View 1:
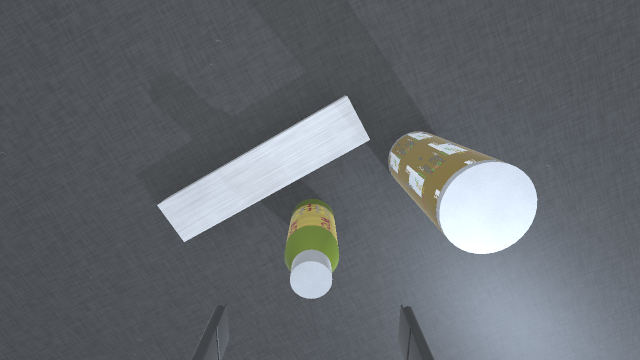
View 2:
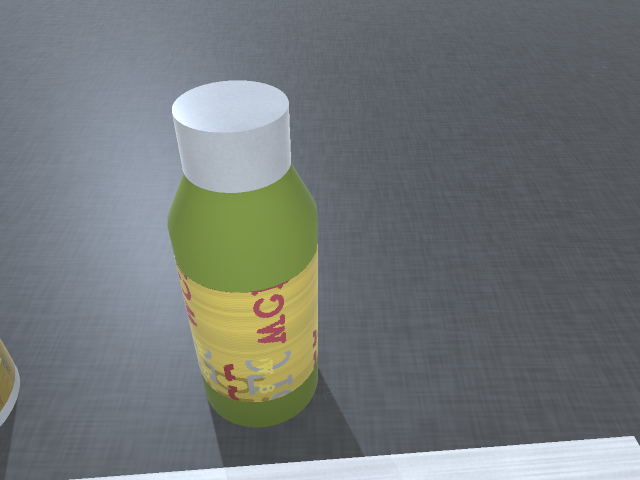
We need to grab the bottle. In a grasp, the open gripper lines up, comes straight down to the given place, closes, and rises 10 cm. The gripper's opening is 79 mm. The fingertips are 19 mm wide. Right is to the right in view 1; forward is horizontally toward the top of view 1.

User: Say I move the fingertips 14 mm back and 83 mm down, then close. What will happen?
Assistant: It's held firmly, and lifts cleanly.
